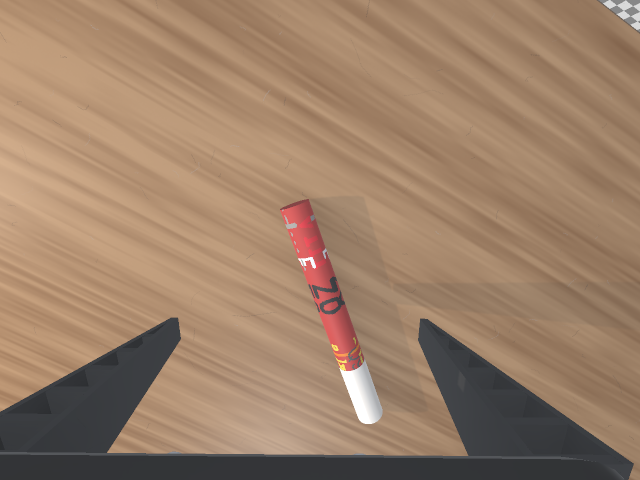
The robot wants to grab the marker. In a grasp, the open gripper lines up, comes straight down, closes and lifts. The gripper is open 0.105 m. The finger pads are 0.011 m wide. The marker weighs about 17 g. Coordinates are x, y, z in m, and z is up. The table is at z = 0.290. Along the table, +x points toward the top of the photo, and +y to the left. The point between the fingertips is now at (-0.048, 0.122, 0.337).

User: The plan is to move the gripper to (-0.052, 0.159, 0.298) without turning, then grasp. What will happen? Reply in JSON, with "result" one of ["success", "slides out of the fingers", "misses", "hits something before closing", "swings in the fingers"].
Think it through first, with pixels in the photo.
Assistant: Open fingertips: (147, 297) and (331, 298)
Their height above the table: 0.008 m
Way in: a finger hits the marker at (331, 313).
Answer: {"result": "hits something before closing"}

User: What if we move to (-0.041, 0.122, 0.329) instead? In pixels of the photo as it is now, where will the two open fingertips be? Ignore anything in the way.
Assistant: (185, 305) and (415, 306)

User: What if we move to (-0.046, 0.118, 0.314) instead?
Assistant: (208, 301) and (414, 302)
